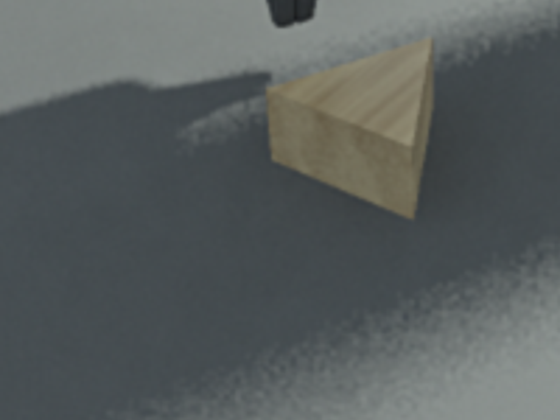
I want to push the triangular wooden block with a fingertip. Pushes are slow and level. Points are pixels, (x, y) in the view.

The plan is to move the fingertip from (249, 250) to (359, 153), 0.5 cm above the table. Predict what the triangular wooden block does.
It slides along with almost no turn.
